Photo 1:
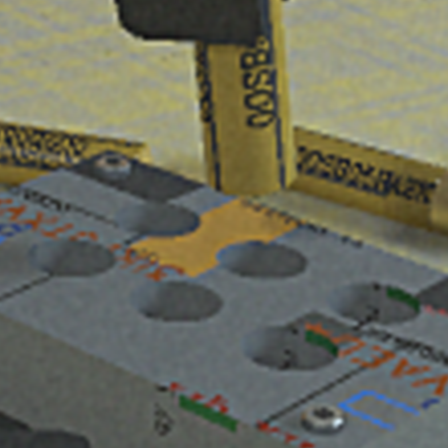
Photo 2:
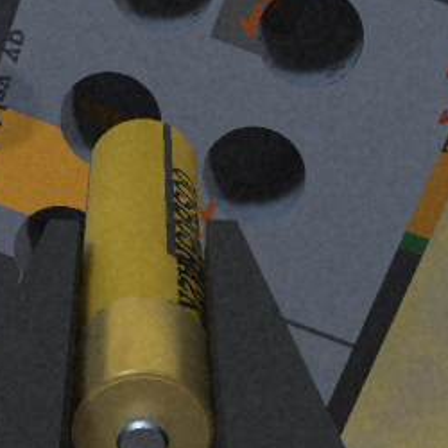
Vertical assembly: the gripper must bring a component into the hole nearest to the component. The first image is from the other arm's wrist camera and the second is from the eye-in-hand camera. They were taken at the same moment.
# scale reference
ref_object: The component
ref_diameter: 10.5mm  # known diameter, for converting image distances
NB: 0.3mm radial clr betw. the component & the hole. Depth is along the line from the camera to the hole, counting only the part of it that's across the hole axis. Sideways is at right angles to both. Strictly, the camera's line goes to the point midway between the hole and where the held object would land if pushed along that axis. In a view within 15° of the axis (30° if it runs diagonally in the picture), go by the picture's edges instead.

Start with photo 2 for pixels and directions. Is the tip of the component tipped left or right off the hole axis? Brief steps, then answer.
Tip at [143, 166]
30 mm back along its center line: [142, 329]
If it were straight, that would be at [94, 293]
The difference has a component of 58.8 px right
At about 12.64 px/mm, that's 58.8 / 12.64 = 4.7 mm
Its rear end leans asin(4.7 / 30) = 9° that way, so its tip points left
Final answer: Left

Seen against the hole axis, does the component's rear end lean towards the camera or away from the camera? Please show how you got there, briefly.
Tip at [143, 166]
30 mm back along its center line: [142, 329]
If it were straight, that would be at [94, 293]
The difference has a component of 16.2 px away from the camera
At about 11.43 px/mm, that's 16.2 / 11.43 = 1.4 mm
Its rear end leans asin(1.4 / 30) = 3° that way, so its tip points towards the camera
Final answer: Away
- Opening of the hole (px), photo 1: [261, 259]
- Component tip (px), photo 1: [251, 178]
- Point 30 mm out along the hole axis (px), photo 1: [276, 27]
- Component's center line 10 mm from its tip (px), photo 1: [244, 102]
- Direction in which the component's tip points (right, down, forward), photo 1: [0.15, 0.90, 0.40]
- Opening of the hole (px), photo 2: [110, 121]
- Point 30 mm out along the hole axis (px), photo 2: [59, 226]
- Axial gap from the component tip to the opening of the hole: 12.6 mm
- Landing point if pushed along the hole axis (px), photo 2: [158, 126]
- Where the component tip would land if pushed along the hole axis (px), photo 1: [245, 275]

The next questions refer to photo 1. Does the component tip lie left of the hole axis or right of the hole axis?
Left

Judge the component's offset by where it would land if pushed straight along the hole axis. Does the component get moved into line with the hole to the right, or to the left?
right

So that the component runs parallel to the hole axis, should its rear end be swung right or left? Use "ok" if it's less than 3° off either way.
Right

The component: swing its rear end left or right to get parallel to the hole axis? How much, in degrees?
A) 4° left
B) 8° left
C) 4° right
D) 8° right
D
